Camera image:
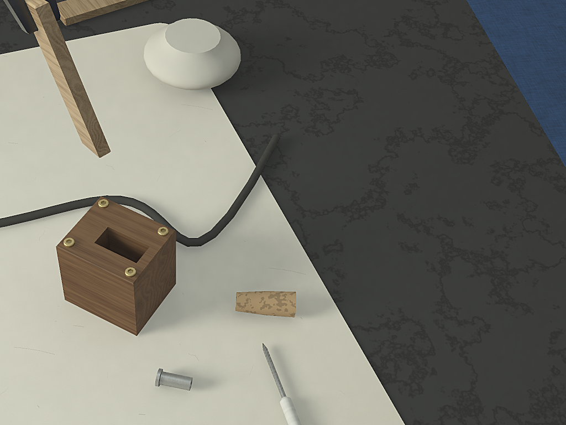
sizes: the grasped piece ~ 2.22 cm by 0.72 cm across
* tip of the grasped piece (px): (96, 148)
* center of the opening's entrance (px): (122, 244)
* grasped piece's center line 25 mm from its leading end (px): (80, 110)
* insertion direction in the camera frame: [-0.09, 0.65, 0.75]
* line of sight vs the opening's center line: 39°
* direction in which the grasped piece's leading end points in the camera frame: [0.22, 0.76, 0.61]
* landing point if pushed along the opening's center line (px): (104, 222)
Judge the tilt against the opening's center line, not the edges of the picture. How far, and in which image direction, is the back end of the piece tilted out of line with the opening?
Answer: 15° to the left
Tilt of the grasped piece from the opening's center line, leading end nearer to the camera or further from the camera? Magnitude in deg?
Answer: 14° nearer
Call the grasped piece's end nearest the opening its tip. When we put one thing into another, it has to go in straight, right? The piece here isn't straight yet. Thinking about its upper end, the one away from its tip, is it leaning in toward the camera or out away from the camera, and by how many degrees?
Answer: Out away from the camera, 14 degrees.
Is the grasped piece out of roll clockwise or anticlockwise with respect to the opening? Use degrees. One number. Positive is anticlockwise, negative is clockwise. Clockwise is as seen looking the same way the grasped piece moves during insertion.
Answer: -27
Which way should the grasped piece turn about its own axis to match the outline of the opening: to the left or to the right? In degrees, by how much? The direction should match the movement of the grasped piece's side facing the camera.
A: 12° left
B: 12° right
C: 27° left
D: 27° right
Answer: D
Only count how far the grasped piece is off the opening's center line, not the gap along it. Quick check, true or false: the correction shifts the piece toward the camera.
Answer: True
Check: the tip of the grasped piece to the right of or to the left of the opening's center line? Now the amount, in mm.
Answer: 9.2 mm left
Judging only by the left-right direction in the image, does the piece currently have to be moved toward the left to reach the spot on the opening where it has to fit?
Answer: No
